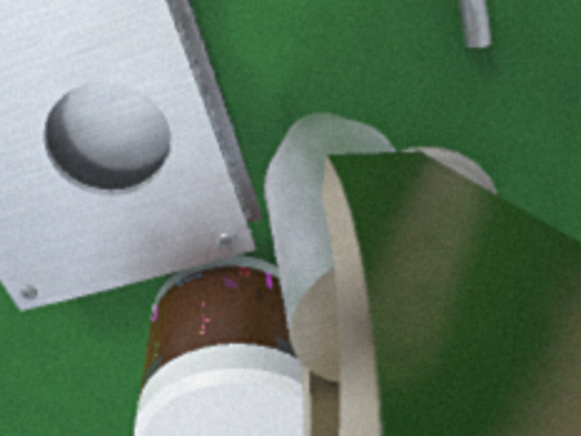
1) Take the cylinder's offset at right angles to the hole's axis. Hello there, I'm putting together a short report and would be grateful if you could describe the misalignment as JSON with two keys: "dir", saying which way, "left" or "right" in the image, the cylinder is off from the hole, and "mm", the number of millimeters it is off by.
{"dir": "right", "mm": 42.9}
